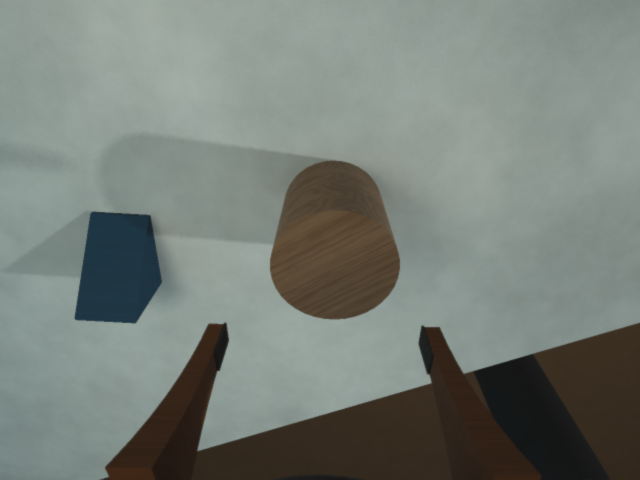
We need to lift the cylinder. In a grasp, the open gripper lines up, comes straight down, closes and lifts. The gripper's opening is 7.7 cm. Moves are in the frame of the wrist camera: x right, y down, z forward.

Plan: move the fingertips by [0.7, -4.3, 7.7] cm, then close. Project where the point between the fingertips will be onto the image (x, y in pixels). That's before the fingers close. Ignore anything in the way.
[333, 231]

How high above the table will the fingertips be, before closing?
4.4 cm

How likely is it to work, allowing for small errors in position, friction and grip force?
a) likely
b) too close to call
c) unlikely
a
